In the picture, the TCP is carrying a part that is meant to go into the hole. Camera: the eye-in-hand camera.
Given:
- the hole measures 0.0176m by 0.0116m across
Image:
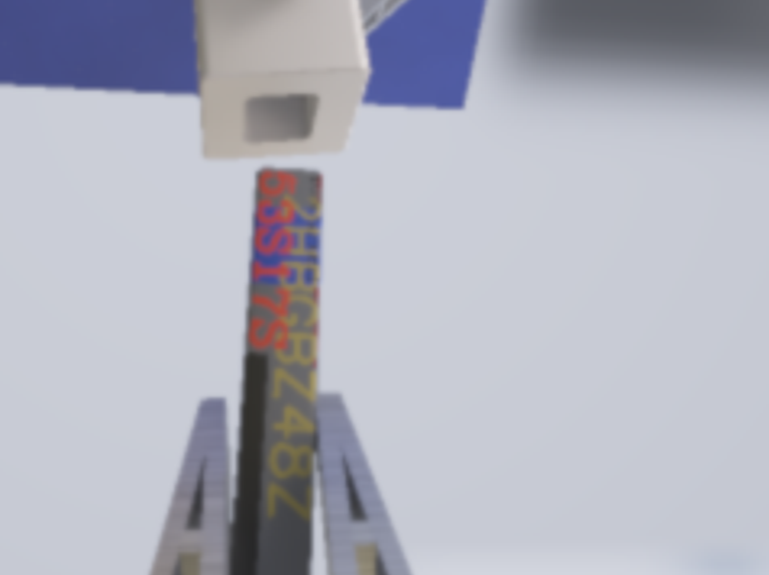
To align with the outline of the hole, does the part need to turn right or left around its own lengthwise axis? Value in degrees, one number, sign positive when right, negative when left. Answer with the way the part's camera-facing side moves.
3

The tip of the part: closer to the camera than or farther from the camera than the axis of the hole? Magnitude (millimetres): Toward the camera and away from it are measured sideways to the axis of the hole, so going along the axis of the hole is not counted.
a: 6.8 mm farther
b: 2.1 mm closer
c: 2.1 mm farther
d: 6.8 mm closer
d

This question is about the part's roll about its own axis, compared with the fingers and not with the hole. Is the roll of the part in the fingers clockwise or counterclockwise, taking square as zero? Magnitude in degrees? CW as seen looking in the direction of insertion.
0 deg

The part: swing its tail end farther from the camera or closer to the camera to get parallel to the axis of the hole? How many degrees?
1 deg closer

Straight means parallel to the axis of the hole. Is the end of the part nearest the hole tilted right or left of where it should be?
right

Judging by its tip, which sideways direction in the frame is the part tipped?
Right

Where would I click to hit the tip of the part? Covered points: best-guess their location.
(289, 184)

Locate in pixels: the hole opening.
(279, 119)

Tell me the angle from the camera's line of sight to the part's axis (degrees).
70

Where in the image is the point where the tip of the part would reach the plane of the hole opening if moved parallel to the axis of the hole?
(280, 100)

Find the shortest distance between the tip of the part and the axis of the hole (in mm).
6.8
